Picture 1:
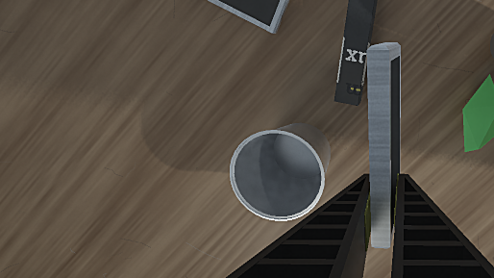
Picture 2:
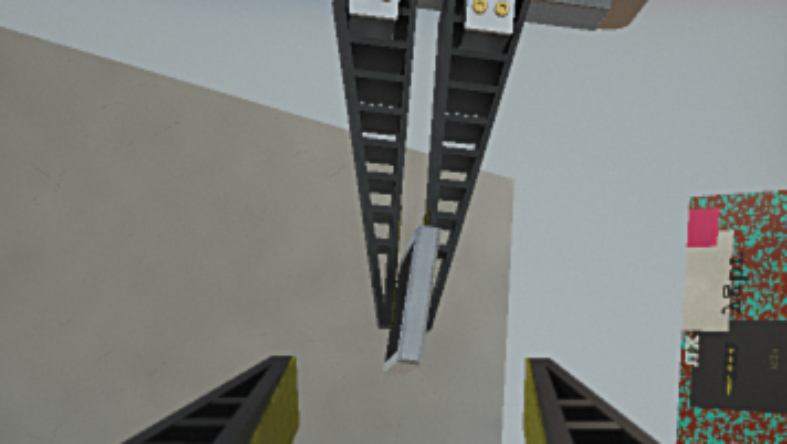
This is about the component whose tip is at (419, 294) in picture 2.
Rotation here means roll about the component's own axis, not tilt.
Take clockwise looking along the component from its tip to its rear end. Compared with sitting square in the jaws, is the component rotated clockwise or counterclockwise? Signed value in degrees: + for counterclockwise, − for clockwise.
-4
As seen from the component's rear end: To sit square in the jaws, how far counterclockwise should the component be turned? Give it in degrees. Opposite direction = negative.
-4
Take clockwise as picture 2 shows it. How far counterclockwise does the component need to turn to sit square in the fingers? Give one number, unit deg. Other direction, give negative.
4
